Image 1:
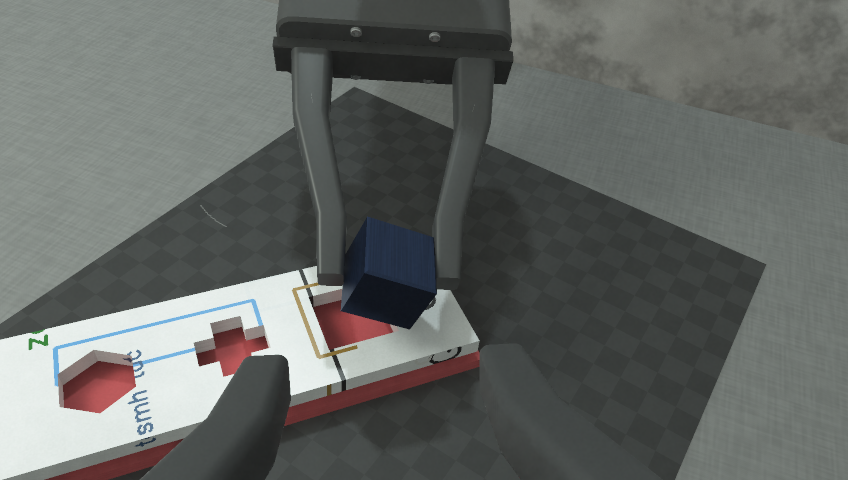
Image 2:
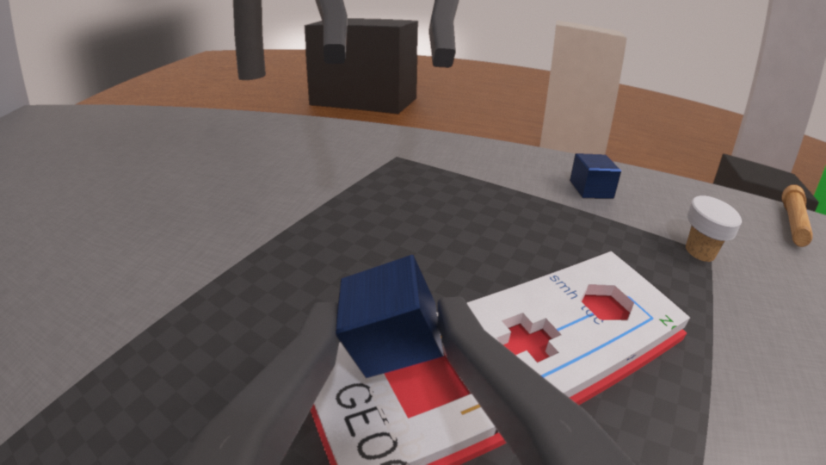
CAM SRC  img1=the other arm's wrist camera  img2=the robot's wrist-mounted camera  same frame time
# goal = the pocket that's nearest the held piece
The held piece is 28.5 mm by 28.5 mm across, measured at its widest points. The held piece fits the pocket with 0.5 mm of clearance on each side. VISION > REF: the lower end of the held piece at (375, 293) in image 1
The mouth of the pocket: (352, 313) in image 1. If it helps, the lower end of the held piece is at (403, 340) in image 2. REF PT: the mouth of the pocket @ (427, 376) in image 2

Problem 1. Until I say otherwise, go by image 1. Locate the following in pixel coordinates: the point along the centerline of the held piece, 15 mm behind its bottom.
(390, 270)
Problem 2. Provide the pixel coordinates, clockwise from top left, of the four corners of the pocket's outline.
(308, 297), (374, 280), (398, 330), (329, 350)
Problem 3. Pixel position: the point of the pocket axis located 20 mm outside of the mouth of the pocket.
(353, 280)
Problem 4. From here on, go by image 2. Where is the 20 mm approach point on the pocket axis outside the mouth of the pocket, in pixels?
(429, 343)
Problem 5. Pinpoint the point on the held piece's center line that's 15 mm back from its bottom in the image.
(387, 312)
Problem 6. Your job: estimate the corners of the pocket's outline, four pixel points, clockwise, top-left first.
(377, 361), (443, 339), (478, 391), (407, 418)
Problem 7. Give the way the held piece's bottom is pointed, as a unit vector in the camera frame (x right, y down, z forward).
[0.35, 0.79, 0.51]
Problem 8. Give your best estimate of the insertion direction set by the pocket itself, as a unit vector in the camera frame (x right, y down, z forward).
[-0.02, 0.83, 0.56]
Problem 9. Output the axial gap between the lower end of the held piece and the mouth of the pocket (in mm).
17.5
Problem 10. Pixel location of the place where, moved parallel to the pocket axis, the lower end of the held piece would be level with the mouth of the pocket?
(402, 369)
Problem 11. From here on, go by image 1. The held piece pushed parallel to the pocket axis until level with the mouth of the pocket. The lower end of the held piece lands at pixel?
(374, 321)
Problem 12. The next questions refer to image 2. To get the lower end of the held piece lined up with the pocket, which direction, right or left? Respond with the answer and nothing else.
right
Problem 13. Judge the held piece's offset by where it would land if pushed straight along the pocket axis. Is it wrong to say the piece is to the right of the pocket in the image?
Yes
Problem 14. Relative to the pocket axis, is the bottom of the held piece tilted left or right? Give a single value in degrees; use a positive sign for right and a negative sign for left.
21
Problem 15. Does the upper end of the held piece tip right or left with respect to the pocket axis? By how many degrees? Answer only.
21° left
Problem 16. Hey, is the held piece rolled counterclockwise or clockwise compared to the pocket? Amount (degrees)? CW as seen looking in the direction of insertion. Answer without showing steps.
21° clockwise
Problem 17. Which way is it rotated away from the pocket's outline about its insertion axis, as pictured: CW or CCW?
CW
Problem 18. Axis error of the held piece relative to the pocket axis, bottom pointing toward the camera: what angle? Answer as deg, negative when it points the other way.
1
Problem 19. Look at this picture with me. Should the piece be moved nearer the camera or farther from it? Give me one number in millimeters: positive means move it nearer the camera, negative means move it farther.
+3.1 mm
